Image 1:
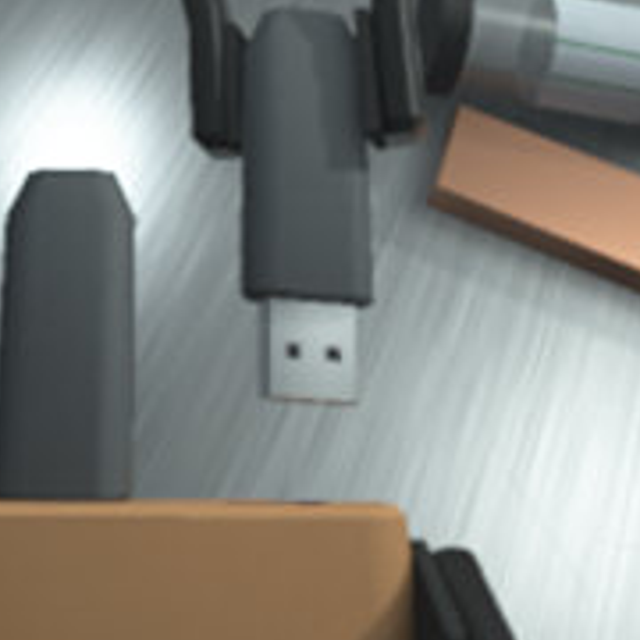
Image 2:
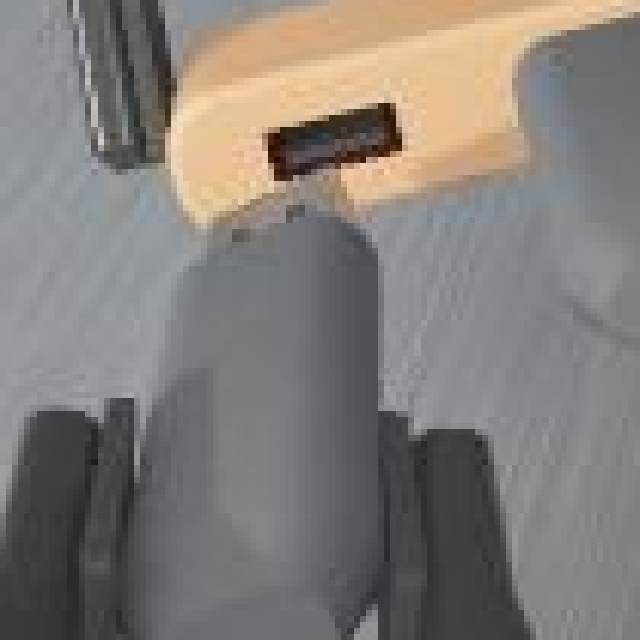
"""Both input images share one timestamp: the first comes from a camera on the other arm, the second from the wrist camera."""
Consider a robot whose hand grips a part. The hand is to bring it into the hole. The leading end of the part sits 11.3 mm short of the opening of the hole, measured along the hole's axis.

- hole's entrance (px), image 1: x=274, y=502
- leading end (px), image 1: x=308, y=402
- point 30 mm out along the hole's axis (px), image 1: x=264, y=249
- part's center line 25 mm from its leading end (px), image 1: x=305, y=203
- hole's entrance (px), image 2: x=334, y=141
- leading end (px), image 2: x=283, y=212
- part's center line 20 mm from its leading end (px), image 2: x=270, y=346
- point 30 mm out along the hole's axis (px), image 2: x=339, y=312
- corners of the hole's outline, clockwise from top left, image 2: x=261, y=132, x=392, y=99, x=406, y=151, x=275, y=183
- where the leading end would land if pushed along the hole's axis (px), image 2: x=284, y=154
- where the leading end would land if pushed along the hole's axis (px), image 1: x=313, y=503

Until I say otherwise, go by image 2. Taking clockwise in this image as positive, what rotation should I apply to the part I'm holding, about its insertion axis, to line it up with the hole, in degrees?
+11°

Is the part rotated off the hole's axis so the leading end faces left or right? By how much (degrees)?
2 deg right

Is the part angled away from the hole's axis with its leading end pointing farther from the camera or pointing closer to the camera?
closer

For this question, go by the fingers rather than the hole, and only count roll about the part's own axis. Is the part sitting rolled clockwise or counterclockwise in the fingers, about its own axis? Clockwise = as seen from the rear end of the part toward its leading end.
counterclockwise

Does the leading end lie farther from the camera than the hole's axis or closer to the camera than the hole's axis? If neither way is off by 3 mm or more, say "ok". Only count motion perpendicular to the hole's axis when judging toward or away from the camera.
ok

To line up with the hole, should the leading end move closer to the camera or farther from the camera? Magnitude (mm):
1 mm closer
